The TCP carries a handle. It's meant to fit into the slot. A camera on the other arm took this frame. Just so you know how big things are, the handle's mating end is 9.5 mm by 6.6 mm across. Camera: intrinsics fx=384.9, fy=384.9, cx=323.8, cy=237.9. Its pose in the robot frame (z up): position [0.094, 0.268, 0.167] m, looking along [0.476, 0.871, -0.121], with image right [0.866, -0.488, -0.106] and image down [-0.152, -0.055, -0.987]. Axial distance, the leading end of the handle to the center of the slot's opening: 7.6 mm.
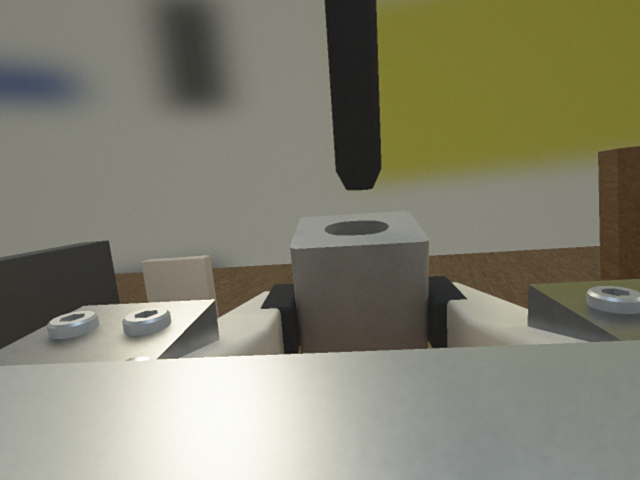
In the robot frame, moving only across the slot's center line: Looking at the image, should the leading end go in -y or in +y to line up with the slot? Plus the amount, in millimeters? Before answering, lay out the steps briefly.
Move right ≈ -1.0 mm, along [0.83, -0.56, -0.05]
Move away from the camera ≈ -3.0 mm, along [0.56, 0.81, 0.18]
y: -1.0 × -0.56 + -3.0 × 0.81 = -1.9 mm
=> -y, 1.9 mm
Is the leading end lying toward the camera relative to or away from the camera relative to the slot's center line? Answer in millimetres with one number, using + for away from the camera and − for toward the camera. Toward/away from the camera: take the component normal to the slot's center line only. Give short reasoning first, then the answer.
Leading end at (359, 188), slot at (356, 227)
Gap along the axis ≈ 7.6 mm
Pushed straight in, it lands at (360, 223)
Its miss has a component of 3.9 px away from the camera
Scale that way ≈ 1.31 px/mm
Offset = 3.9 / 1.31 = 3.0 mm
=> +3.0
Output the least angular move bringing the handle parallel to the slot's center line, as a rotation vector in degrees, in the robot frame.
[1, 0, 0]
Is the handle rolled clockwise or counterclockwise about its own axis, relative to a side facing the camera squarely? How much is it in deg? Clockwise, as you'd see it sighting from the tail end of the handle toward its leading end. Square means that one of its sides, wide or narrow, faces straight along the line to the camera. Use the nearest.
clockwise, 9 deg
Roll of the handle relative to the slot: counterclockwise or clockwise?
clockwise
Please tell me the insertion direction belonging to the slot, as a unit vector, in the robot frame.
[0.06, 0.18, -0.98]
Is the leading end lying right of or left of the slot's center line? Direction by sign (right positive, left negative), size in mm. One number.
+1.0
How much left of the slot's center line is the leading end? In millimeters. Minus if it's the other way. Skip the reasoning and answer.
-1.0
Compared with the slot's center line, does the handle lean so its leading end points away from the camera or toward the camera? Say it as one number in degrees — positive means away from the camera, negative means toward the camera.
-1
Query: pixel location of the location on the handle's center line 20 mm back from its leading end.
(354, 86)
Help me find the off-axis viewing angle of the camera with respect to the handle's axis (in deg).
80 deg
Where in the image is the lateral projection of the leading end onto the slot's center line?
(354, 191)
